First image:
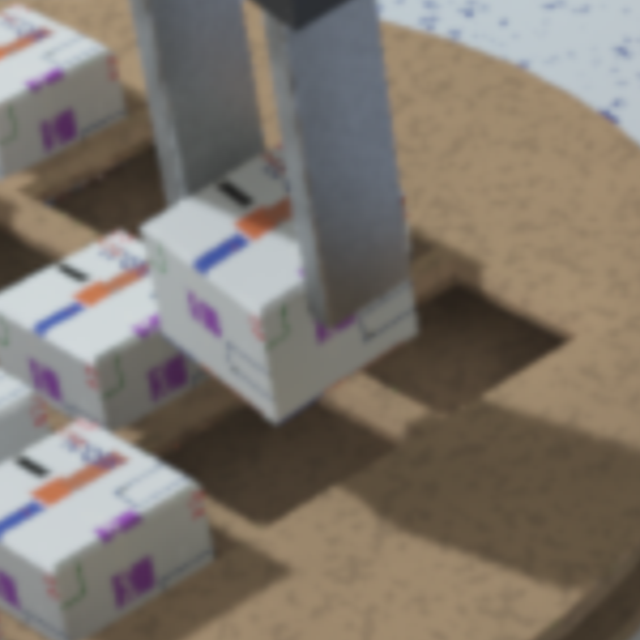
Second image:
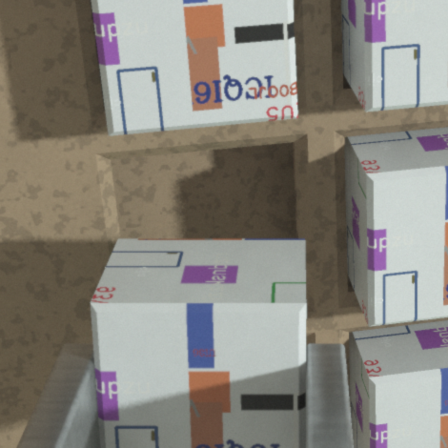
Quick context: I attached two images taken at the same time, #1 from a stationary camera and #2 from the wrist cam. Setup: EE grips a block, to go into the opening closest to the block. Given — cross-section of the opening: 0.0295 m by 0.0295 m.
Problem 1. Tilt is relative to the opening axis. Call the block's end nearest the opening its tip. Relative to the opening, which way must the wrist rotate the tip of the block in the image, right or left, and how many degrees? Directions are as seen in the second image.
Left, 8 degrees
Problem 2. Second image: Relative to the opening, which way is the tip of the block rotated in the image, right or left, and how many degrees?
Right, 8 degrees
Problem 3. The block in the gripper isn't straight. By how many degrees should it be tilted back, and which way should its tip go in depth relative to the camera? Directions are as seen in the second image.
7°, tip toward the camera
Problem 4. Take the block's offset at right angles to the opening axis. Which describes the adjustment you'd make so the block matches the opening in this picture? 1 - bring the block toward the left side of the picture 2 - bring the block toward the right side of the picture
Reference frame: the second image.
2
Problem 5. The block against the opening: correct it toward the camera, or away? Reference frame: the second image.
toward the camera
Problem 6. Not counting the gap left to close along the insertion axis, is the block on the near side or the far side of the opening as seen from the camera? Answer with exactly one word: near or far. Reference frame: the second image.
far
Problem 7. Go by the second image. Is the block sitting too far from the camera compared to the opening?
Yes
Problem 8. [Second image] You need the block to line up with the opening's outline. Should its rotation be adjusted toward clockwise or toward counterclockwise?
It should be adjusted toward counterclockwise.
